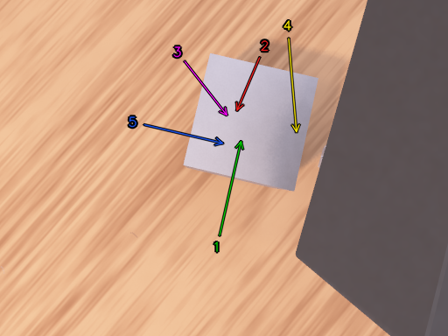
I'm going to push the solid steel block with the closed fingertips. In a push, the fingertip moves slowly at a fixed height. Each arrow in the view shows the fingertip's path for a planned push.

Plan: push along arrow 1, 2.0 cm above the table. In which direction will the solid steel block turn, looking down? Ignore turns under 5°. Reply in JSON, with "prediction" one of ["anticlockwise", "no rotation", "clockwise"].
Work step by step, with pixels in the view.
The push goes from (219, 235) to (241, 141).
In the view, it goes mostly up.
The center of mass is at (244, 128).
The push's line passes through the center of mass.
Pushing up, through the center of mass, slides it with almost no turn.
Answer: {"prediction": "no rotation"}
